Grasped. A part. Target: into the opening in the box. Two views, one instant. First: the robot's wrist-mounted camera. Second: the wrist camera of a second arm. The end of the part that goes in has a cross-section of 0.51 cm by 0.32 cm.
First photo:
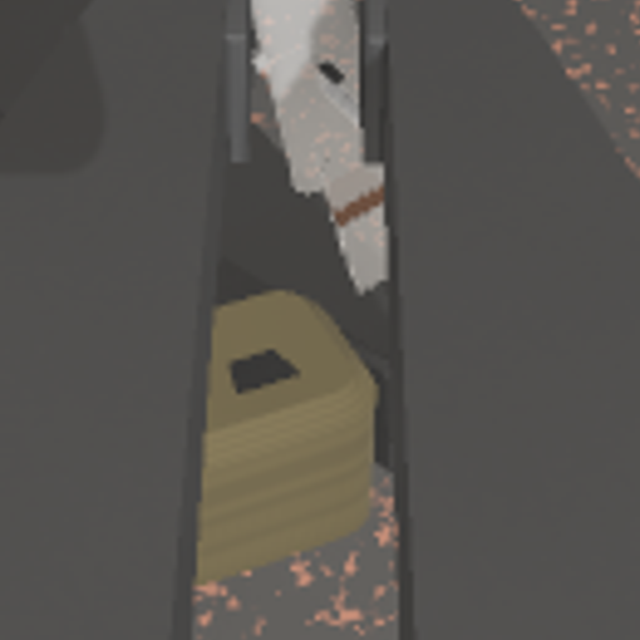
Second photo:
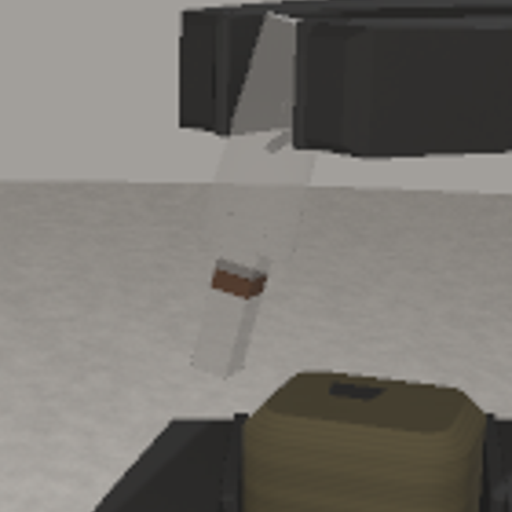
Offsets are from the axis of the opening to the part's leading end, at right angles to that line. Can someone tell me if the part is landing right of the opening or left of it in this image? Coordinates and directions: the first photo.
It's landing right of it.
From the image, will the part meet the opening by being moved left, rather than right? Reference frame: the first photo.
Yes
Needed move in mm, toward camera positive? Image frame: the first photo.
10.0 mm
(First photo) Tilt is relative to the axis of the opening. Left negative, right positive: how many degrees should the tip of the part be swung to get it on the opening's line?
-13°
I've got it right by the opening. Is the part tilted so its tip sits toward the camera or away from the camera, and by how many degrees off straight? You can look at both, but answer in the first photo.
Tip away from the camera, 6°
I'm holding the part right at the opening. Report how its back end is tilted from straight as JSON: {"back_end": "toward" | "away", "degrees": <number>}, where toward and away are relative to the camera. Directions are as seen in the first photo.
{"back_end": "toward", "degrees": 6}
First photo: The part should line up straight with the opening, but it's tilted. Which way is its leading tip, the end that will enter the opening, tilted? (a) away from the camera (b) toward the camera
a
